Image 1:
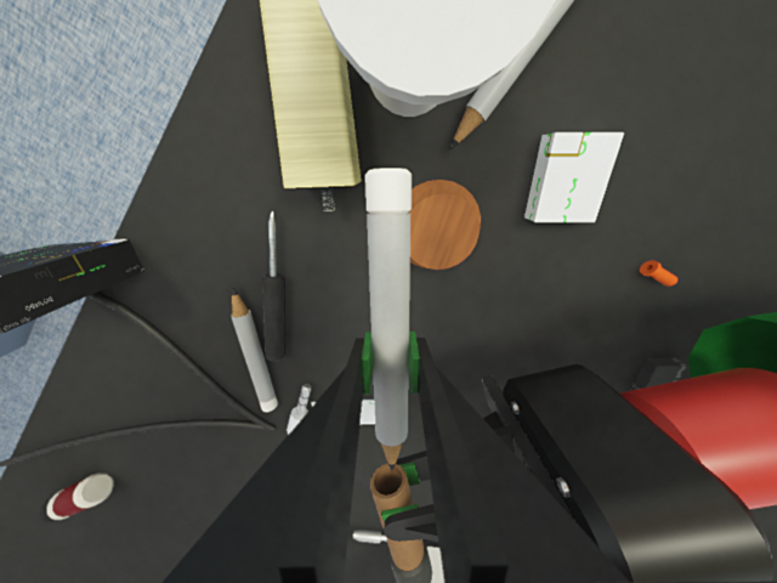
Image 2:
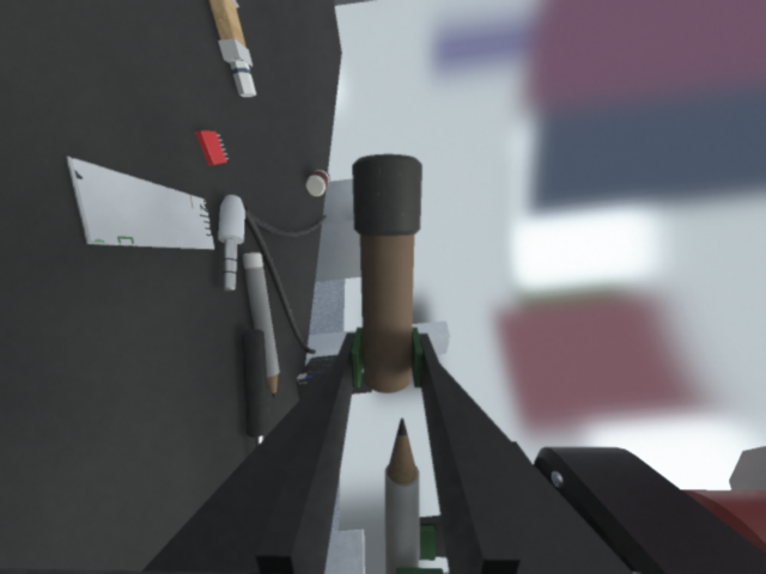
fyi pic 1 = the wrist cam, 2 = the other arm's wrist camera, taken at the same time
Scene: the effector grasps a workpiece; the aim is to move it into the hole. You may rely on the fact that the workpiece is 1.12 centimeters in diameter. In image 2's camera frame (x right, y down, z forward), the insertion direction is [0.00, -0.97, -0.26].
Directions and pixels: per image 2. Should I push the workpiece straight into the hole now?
Not yet. Swing the workpiece's back end 10° farther from the camera, pivoting on its leading end. Move the workpiece 4.9 mm left and 3.7 mm farther from the camera. Then guide it straight in.
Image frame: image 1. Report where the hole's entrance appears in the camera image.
(388, 479)
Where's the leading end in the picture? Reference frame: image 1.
(392, 469)
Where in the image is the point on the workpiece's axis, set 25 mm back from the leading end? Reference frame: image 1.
(391, 416)
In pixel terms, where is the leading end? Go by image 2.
(402, 419)
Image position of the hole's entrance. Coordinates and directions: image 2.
(386, 378)
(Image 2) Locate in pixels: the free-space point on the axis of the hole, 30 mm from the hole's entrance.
(386, 453)
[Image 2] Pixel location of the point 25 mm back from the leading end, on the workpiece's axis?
(402, 492)
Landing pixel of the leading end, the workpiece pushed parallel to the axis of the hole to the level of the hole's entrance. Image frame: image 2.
(402, 386)
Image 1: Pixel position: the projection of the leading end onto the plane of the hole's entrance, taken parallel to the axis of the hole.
(397, 490)
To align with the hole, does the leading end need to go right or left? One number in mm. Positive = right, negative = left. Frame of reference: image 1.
-2.5
